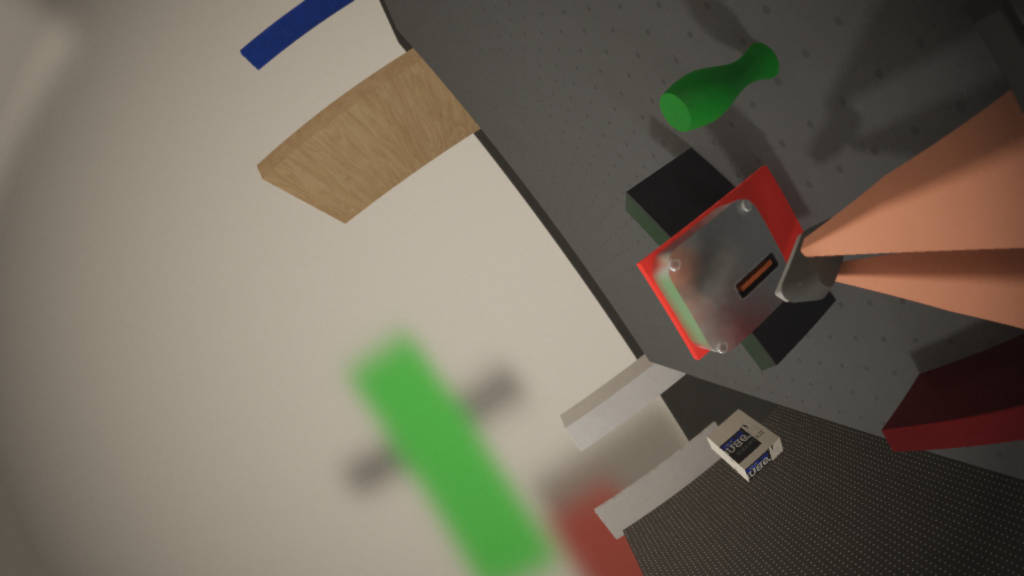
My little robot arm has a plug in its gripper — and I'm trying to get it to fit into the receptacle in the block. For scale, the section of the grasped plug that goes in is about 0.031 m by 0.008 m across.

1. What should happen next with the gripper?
Swing the plug's back end 5 degrees toward the bottom of the picture and 15 degrees further from the camera, pivoting on its leading end. Twist it 25 degrees clockwise, as seen from its back end. Shift the plug 0.0021 m toward the bottom of the picture. Then slide it straight in.
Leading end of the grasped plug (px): (793, 267)
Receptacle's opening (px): (758, 274)
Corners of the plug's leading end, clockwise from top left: (798, 233), (811, 242), (787, 303), (773, 294)
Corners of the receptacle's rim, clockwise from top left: (734, 285), (772, 251), (779, 264), (742, 299)
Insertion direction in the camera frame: [0.00, 0.00, 1.00]
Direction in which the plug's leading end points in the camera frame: [0.27, 0.07, 0.96]
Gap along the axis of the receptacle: 0.0285 m
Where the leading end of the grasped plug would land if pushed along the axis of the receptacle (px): (757, 270)
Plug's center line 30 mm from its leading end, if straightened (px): (840, 264)
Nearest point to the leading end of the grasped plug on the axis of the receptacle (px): (793, 272)
